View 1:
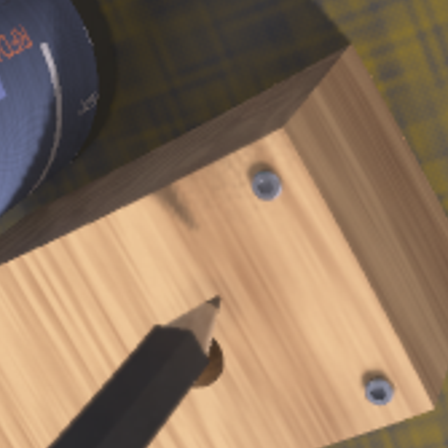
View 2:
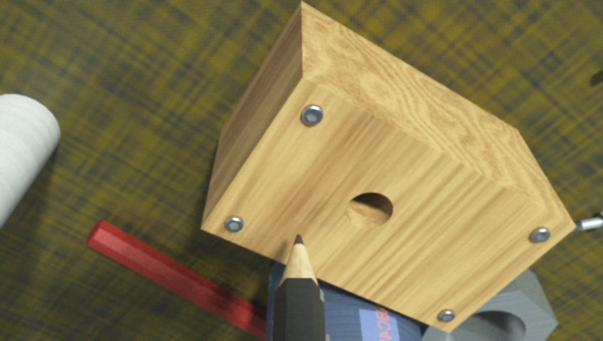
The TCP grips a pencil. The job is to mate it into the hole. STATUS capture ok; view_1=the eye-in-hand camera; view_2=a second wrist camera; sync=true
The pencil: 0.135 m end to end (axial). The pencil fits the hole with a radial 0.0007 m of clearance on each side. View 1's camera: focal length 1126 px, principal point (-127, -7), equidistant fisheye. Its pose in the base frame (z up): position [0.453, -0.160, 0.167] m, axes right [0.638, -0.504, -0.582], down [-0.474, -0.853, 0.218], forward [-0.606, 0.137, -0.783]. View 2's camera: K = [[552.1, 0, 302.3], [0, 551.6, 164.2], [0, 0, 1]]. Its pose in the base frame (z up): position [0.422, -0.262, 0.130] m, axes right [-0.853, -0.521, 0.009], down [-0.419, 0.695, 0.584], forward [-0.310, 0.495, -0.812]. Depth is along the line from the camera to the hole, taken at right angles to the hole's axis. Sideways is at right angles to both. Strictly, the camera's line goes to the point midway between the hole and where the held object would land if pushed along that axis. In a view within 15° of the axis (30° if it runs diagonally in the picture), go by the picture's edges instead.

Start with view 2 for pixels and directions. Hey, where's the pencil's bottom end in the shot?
(298, 235)

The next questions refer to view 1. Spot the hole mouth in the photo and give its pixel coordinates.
(189, 356)

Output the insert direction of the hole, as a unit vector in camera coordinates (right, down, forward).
[0.58, -0.22, 0.78]

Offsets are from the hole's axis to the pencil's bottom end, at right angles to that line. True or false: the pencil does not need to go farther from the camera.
False

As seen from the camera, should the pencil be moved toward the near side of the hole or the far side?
far

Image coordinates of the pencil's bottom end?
(217, 298)

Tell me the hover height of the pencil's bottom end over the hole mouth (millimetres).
7.0 mm

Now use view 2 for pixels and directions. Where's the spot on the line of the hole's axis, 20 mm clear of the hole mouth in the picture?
(380, 281)

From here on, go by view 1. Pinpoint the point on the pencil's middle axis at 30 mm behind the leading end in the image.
(119, 424)

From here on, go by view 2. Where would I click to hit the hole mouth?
(369, 210)

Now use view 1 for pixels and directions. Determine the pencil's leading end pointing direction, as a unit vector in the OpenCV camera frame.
[0.58, -0.22, 0.78]

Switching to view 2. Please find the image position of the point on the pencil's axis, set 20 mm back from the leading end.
(298, 314)

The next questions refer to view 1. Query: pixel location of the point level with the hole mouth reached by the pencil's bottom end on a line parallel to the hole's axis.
(235, 275)

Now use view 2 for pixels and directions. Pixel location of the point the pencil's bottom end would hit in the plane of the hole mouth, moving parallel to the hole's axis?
(298, 213)
